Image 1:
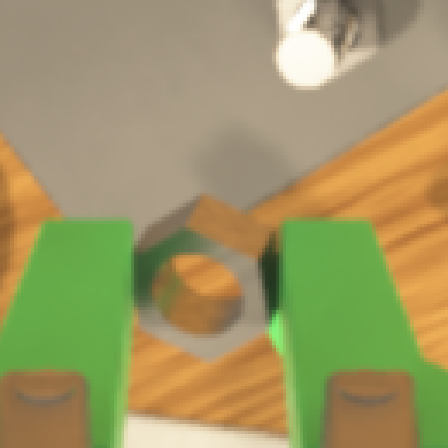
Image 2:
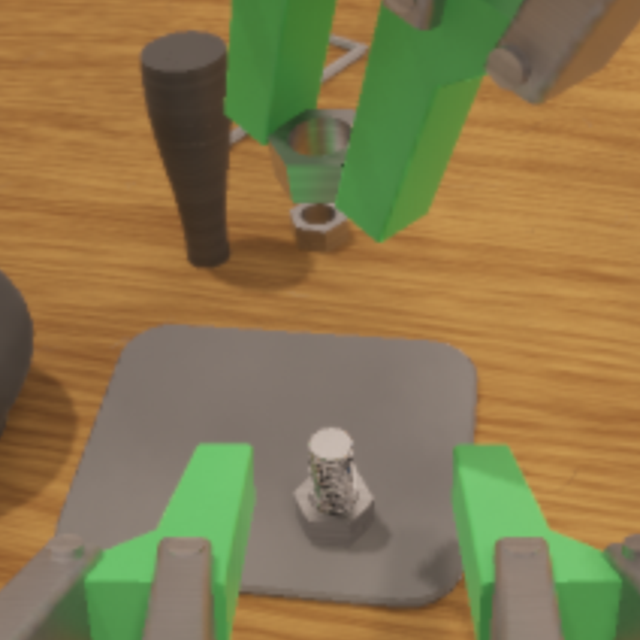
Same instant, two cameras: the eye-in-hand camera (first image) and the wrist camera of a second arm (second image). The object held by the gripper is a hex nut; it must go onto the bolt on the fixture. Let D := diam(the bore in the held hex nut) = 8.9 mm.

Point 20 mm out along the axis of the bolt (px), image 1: [270, 114]
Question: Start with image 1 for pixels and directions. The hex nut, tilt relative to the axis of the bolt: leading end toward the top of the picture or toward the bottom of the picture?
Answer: Up
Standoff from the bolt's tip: 57.5 mm
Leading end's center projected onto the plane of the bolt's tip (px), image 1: [330, 68]
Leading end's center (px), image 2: [326, 175]
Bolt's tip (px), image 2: [330, 443]
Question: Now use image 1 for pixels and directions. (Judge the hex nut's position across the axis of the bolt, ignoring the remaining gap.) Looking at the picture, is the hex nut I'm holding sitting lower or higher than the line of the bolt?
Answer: lower
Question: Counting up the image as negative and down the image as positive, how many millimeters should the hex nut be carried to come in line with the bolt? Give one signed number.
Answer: -0.9 mm
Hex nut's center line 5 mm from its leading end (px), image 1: [202, 286]
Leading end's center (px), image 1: [216, 259]
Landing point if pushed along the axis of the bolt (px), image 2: [339, 455]
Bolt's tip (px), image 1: [305, 59]
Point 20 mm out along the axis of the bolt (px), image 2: [325, 359]
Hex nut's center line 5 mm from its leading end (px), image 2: [321, 146]
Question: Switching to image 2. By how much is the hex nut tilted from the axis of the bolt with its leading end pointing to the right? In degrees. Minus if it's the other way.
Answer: 5
